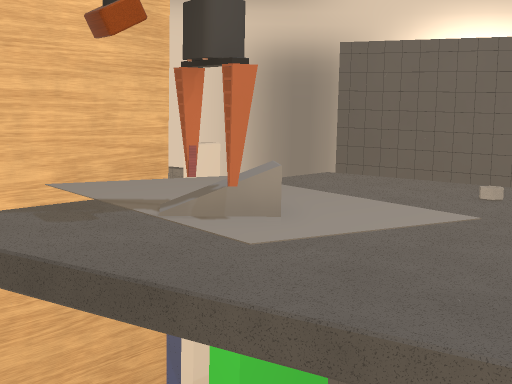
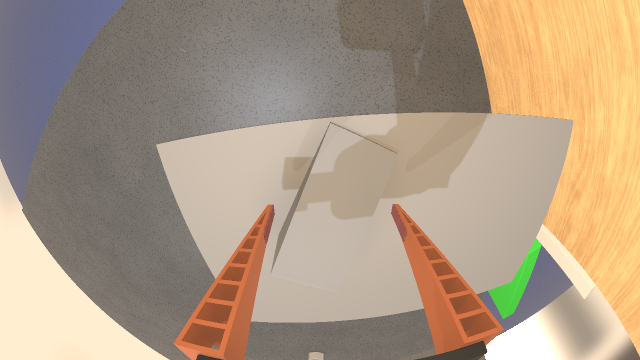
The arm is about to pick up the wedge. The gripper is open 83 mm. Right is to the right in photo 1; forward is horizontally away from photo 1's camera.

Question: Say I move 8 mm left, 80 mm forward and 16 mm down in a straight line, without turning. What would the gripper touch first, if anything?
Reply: The wedge
